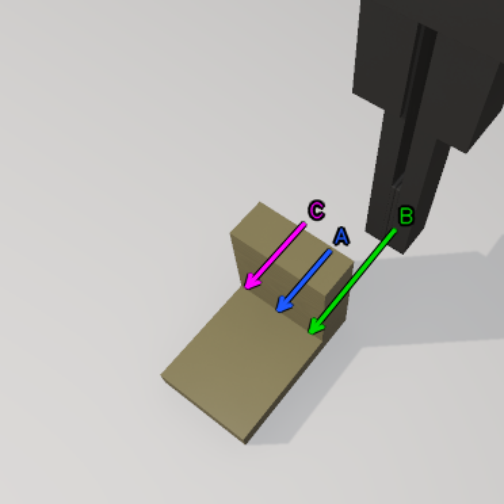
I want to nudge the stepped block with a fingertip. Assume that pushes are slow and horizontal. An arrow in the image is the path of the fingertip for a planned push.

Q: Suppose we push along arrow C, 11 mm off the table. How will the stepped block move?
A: It slides, and turns counterclockwise by about 20° (seen from above).
